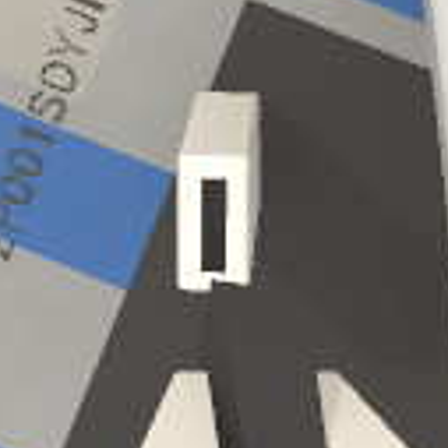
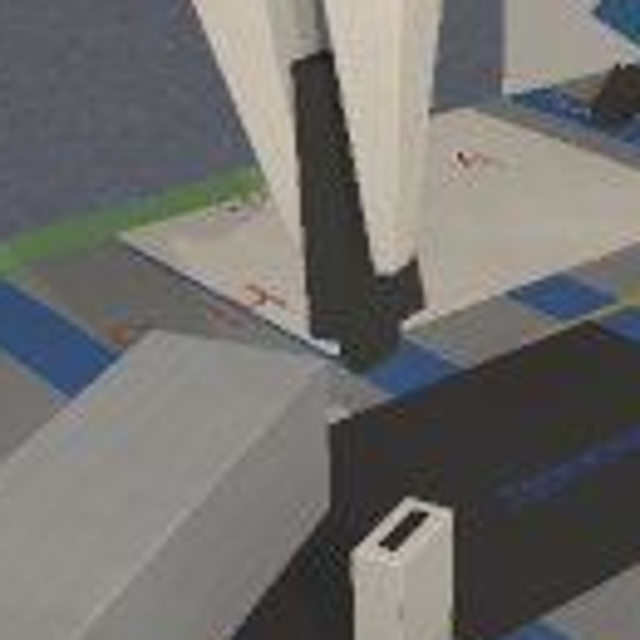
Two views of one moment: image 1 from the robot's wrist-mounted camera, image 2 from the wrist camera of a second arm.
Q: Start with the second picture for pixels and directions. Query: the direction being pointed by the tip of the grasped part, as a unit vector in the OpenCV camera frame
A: [0.13, 0.89, 0.44]
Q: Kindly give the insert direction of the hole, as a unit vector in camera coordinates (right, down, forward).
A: [-0.01, 0.87, 0.49]
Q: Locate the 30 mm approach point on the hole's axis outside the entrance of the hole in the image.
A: [404, 342]
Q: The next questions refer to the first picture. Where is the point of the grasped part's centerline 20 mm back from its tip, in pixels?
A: [259, 432]
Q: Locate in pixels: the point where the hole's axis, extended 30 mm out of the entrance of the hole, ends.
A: [189, 346]
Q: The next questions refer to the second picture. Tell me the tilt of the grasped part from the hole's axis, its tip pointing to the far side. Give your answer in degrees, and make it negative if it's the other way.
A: -3.3
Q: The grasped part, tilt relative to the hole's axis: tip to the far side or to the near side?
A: Near side
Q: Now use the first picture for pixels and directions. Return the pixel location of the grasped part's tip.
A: [239, 328]
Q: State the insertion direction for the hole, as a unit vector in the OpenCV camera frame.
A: [0.15, -0.21, 0.97]
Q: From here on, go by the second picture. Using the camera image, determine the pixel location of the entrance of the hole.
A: [404, 529]
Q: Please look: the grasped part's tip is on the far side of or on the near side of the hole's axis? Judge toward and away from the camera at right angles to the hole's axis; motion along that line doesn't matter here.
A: Far side
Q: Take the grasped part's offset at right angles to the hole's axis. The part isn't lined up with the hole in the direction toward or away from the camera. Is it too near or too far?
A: Too far
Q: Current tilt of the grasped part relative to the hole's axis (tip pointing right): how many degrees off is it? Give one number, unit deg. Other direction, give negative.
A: +7.5
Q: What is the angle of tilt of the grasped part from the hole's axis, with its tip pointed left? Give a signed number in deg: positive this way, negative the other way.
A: -7.5
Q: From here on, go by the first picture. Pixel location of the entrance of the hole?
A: [213, 225]
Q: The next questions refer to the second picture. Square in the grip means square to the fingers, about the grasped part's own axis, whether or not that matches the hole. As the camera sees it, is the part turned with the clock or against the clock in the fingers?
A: with
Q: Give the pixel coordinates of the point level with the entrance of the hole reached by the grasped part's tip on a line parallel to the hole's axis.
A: [376, 521]
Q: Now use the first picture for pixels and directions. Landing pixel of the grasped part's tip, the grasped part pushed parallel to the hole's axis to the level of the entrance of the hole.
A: [253, 226]
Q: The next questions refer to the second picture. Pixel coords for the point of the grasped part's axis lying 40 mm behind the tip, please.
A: [333, 81]
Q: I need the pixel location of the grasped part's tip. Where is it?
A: [375, 363]
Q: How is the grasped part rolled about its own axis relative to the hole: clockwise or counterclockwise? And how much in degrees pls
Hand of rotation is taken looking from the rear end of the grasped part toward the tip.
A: Clockwise, 9.6 deg
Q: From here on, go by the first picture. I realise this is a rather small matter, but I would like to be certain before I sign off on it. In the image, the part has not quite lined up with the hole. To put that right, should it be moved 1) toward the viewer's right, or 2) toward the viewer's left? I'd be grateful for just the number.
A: 2
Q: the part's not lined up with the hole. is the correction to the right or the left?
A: to the left
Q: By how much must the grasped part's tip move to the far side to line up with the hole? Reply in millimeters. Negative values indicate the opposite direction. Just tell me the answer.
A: +0.8
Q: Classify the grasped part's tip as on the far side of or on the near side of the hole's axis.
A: Near side
